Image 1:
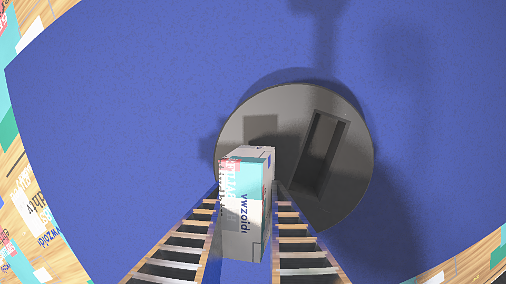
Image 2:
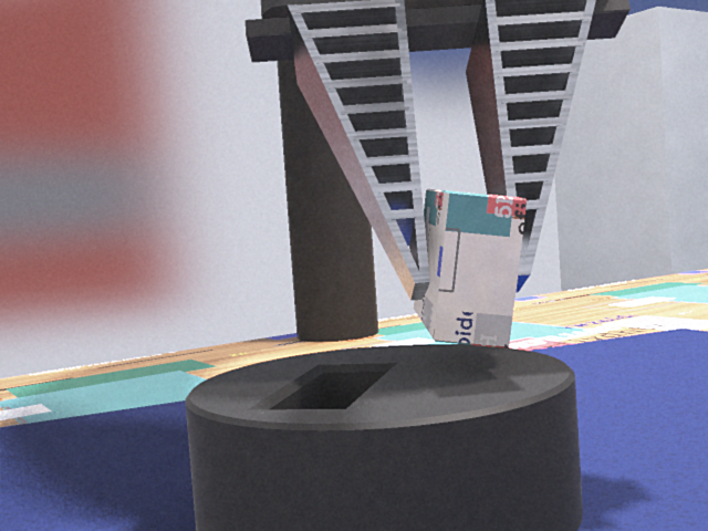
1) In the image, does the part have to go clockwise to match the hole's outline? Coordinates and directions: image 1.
Yes.
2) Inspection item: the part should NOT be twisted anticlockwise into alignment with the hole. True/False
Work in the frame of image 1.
True
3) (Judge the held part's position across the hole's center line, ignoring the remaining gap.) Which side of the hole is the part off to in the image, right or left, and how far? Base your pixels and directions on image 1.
Left, 38.5 mm
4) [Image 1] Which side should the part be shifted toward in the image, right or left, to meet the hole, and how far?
Right, 38.5 mm
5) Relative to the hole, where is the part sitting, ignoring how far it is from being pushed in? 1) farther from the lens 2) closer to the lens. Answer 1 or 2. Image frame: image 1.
1
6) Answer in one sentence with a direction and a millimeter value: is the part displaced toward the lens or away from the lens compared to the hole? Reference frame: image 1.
It is displaced 5.8 mm away from the lens.
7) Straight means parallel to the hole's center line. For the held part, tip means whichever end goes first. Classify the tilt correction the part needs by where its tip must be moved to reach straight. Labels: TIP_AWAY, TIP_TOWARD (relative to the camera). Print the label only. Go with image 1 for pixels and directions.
TIP_TOWARD
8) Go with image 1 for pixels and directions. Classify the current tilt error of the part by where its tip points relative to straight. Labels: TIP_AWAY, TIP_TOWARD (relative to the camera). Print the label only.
TIP_AWAY
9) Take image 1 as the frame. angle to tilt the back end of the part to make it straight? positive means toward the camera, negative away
-5°
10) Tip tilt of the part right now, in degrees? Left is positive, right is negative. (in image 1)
-9°
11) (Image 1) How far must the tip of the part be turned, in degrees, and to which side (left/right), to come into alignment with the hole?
9 degrees, left
